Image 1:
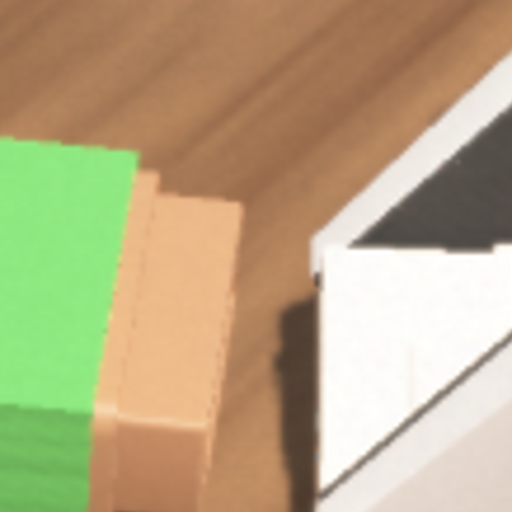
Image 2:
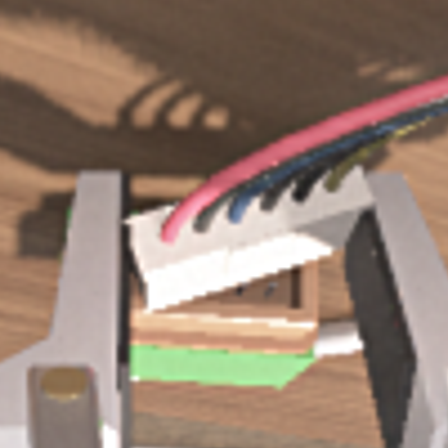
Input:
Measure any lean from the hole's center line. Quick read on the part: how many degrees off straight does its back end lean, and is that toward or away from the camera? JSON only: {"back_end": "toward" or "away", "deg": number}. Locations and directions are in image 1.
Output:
{"back_end": "away", "deg": 5}
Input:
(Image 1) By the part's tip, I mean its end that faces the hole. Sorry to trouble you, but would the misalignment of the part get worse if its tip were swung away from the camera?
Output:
No
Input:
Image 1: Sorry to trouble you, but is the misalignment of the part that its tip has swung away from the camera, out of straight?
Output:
No
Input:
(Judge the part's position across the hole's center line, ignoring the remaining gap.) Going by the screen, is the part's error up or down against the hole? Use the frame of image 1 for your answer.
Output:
The error is down on the screen.
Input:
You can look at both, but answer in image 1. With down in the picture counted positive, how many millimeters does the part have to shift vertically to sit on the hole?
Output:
-2.4 mm
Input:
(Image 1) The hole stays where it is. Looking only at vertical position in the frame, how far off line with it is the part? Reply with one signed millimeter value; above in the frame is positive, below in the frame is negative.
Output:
-2.4 mm
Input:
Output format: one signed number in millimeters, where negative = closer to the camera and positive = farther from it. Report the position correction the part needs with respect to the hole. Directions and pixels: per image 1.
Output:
2.2
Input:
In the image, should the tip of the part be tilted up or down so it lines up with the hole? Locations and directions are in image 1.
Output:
up
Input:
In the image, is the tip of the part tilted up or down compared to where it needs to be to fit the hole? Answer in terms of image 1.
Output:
down
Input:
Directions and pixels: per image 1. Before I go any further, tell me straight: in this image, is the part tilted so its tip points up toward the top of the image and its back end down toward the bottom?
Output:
No
